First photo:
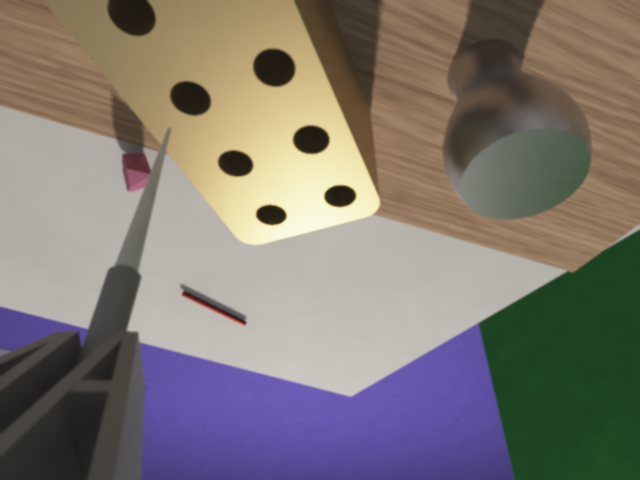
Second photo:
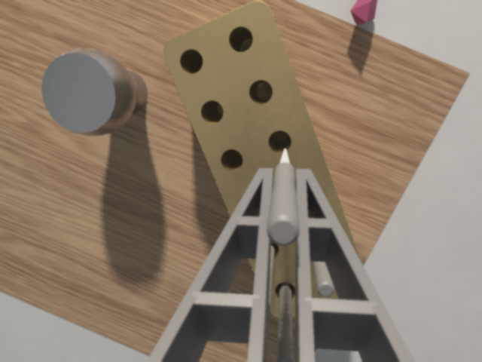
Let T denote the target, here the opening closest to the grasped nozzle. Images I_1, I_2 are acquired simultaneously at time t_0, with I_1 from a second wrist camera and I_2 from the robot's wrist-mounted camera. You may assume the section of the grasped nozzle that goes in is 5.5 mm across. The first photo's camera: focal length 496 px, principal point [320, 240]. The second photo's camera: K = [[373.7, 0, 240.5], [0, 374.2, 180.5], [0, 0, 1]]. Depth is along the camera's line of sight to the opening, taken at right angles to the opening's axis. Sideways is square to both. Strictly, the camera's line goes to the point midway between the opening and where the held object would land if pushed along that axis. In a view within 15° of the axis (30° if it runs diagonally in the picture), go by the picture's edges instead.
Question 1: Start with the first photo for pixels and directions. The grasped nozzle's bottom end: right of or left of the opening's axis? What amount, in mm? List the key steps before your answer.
Tip at [169, 128], opening at [190, 98]
Gap along the axis ≈ 17.3 mm
Pushed straight in, it lands at [179, 94]
Its miss has a component of 11.6 px left
Scale that way ≈ 3.3 px/mm
Offset = 11.6 / 3.3 = 3.5 mm
=> 3.5 mm left

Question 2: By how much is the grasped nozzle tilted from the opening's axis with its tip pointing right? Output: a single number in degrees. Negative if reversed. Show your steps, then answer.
Tip at [169, 128]
50 mm back along its center line: [128, 263]
If it were straight, that would be at [128, 263]
The difference has a component of 0.2 px right
At about 4.56 px/mm, that's 0.2 / 4.56 = 0.0 mm
Its back end leans asin(0.0 / 50) = 0° that way
=> 0

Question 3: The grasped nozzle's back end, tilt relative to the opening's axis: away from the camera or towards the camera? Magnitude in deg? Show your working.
If it were straight, the grasped nozzle would be seen about 41° from end-on
It's seen about 41° from end-on
Its back end leans 41 - 41 = 0°
=> 0°

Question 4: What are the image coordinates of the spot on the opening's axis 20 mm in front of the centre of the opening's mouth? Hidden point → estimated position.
[179, 138]

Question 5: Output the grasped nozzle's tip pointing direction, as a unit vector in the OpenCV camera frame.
[0.00, -0.77, 0.64]

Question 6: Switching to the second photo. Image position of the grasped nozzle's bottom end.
[285, 149]

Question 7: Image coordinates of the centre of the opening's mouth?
[279, 142]

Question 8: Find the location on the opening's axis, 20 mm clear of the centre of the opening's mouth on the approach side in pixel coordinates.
[279, 147]

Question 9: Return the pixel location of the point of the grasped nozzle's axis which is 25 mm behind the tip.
[284, 158]

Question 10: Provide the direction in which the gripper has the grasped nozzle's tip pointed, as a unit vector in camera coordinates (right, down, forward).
[0.12, -0.24, 0.96]

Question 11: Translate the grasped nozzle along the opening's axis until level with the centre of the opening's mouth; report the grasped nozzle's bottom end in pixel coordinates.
[285, 144]
